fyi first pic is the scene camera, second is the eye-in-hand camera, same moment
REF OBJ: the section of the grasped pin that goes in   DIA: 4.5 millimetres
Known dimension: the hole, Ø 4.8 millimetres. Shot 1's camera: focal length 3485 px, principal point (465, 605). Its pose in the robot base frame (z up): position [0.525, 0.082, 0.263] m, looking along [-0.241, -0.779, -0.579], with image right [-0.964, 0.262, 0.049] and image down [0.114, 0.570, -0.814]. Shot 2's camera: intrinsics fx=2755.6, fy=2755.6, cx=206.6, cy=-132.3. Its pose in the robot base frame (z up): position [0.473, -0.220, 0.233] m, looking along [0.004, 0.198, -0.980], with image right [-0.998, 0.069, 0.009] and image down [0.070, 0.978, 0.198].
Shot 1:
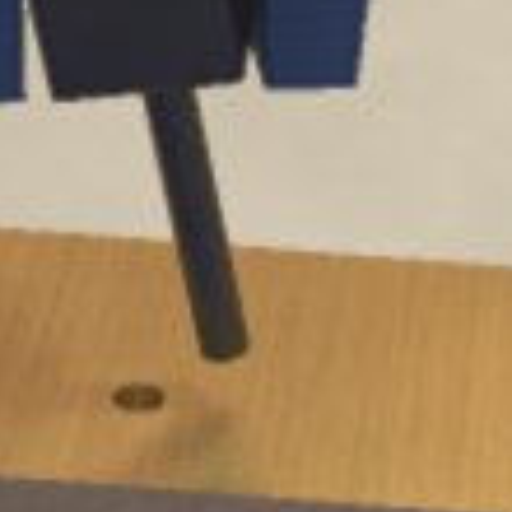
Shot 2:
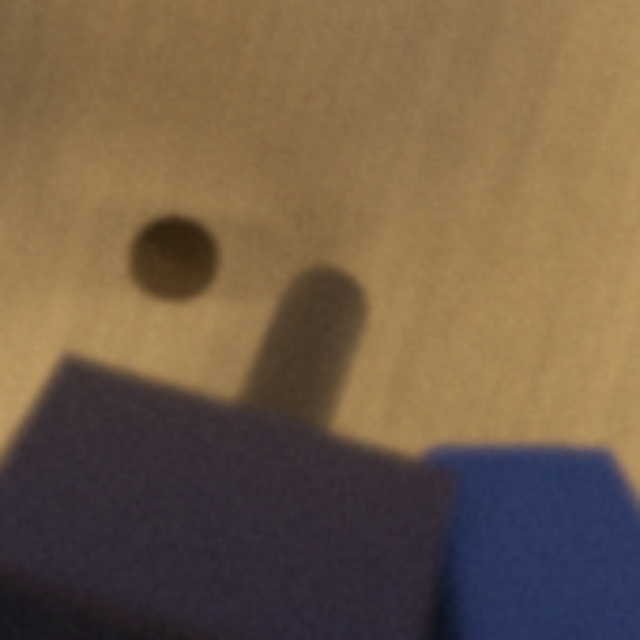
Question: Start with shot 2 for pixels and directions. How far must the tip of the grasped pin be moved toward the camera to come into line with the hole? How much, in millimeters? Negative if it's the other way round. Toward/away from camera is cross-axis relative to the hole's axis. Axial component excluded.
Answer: 1.3
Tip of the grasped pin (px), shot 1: (225, 347)
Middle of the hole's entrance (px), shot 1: (138, 398)
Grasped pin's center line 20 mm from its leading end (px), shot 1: (181, 150)
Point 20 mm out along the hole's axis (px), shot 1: (137, 196)
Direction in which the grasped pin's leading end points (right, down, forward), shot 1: [0.14, 0.78, 0.61]
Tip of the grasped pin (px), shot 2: (324, 309)
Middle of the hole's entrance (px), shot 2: (173, 259)
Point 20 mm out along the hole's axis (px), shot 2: (172, 413)
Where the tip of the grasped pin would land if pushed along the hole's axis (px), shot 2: (319, 273)
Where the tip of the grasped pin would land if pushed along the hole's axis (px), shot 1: (224, 397)
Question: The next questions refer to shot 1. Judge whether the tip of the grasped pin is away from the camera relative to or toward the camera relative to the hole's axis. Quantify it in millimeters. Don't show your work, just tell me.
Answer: 0.2 mm away
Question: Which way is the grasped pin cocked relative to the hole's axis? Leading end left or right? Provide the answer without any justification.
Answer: Right
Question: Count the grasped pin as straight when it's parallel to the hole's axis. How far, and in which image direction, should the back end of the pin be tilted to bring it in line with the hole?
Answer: 11° to the right
